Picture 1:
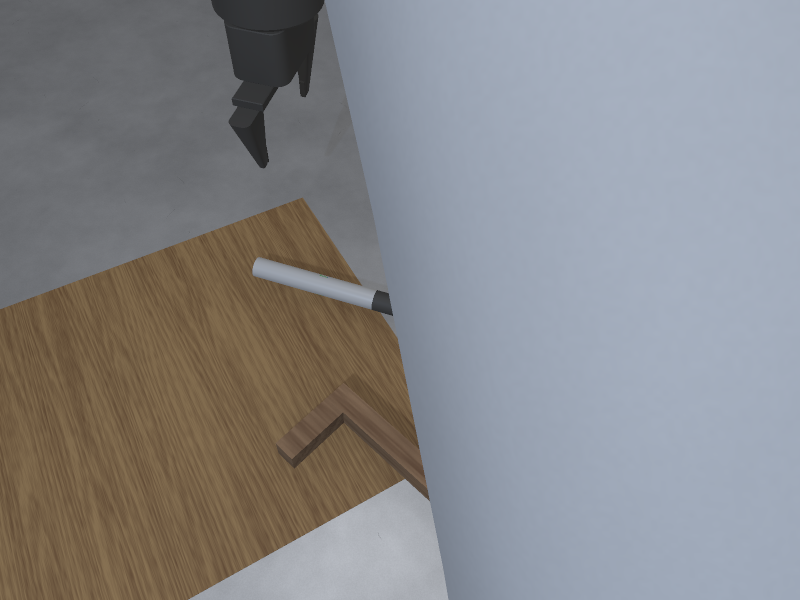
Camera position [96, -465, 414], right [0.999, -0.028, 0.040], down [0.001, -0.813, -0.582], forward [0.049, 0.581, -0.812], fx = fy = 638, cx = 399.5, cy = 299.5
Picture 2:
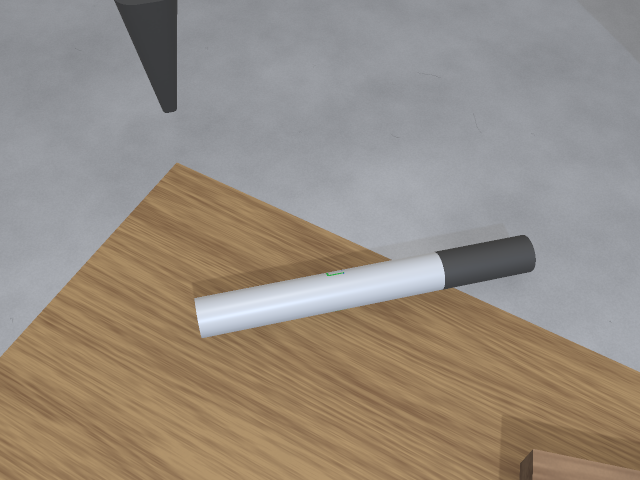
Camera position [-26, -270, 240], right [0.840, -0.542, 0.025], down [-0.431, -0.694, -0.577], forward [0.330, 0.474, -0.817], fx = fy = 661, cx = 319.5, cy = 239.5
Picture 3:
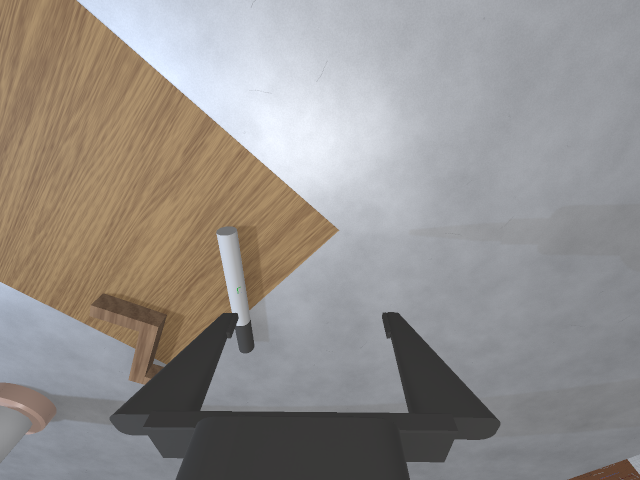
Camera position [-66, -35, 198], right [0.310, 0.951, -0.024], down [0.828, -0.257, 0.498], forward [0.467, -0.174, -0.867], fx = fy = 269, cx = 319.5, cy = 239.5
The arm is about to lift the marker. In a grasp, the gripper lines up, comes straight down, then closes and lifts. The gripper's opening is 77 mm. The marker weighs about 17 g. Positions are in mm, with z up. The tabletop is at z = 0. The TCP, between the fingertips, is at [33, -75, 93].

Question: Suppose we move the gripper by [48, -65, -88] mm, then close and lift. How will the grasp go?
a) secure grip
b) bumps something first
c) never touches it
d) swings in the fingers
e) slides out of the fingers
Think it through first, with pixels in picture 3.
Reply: Open fingertips: [226, 296] and [307, 295]
Their height above the table: 6 mm
Way in: clear.
The fingers overlap it by 10 mm from their tips.
Width at the pads: 15 mm
Once gripped, the pads press on it head-on.
Weight: about 17 g
Center of mass: [238, 297], 1 mm horizontally from the middle of where it's gripped
The pads can hold that.
Answer: a

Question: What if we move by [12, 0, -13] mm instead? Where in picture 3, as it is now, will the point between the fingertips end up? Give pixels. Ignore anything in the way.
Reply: [317, 313]

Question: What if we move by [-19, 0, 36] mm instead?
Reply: [288, 349]
